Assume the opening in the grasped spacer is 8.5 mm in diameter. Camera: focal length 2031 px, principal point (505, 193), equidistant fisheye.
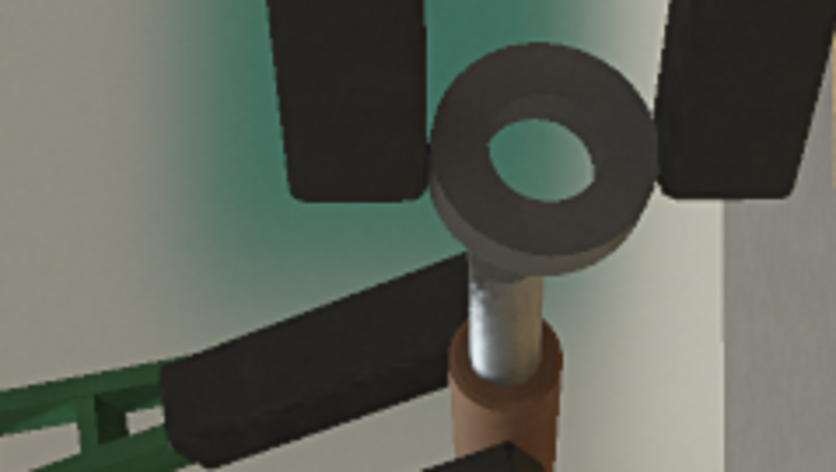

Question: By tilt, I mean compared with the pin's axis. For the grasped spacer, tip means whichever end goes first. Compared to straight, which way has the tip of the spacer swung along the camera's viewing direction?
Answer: Away from the camera

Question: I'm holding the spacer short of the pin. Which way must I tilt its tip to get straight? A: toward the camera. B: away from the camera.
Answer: A

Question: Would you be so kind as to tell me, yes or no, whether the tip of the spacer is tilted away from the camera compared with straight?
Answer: Yes

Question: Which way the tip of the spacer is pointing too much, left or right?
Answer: It points too much to the left.

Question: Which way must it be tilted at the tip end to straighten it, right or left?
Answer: right

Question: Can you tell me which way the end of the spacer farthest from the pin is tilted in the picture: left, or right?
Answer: Right

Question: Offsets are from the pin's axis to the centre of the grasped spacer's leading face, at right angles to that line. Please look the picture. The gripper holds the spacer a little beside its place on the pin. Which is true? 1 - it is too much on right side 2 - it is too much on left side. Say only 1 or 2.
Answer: 1

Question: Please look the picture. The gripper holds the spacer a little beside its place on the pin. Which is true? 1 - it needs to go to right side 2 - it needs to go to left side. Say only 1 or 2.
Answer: 2

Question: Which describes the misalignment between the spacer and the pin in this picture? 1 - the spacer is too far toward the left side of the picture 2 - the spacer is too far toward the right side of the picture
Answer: 2

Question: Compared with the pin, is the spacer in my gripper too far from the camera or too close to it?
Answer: It's too close to the camera.
